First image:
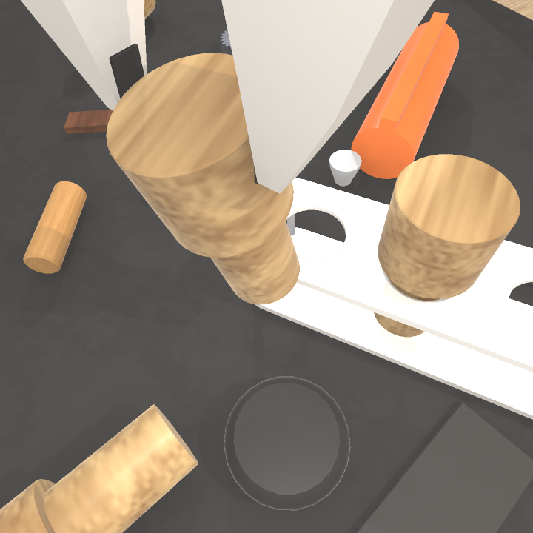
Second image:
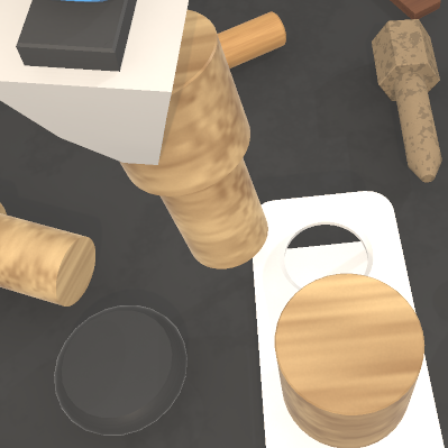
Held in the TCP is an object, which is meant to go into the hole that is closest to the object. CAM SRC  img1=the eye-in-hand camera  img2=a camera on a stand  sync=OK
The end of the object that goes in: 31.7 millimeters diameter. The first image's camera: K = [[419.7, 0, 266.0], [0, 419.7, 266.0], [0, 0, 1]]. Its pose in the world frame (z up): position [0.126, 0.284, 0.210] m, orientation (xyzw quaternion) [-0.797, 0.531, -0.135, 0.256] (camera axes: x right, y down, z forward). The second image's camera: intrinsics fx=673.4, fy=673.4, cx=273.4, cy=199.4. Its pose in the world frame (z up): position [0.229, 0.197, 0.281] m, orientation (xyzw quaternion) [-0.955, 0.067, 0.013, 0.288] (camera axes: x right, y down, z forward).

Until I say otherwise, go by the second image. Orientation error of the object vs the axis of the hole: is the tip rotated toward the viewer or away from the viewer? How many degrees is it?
7° toward
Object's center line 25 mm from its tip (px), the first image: (249, 241)
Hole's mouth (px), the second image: (325, 254)
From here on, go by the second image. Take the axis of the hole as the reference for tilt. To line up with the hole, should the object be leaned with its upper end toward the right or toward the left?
Its upper end should be leaned toward the right.
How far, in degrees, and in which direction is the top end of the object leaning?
8° to the left
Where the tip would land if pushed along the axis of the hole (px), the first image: (265, 282)
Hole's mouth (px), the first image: (312, 229)
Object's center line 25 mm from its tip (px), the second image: (209, 194)
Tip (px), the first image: (263, 271)
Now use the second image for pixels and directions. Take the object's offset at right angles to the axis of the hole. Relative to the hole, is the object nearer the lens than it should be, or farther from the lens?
Farther
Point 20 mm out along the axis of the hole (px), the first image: (314, 202)
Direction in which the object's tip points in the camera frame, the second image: [0.22, 0.62, 0.76]
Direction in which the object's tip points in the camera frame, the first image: [0.22, 0.47, 0.86]
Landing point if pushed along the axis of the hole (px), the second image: (231, 247)
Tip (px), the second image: (228, 234)
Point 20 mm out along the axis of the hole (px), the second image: (325, 228)
